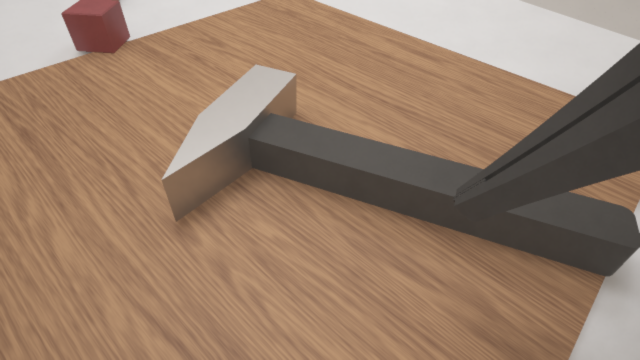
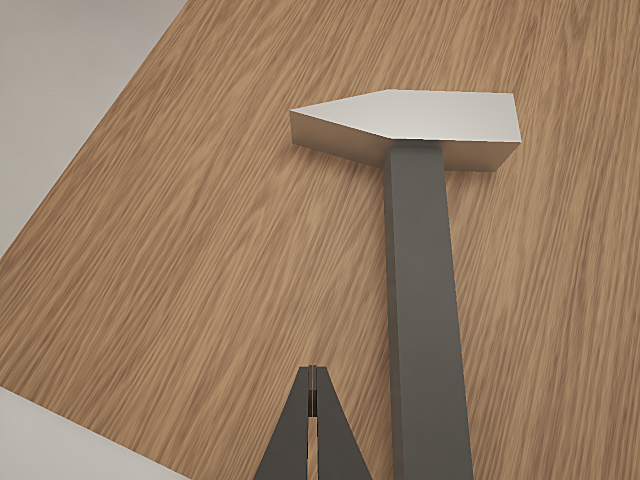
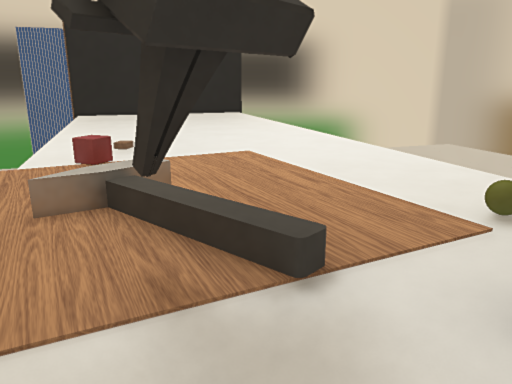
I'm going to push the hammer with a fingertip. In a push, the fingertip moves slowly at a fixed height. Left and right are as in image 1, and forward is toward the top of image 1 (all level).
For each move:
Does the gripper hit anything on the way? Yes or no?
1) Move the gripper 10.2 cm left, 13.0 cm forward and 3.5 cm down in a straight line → Yes
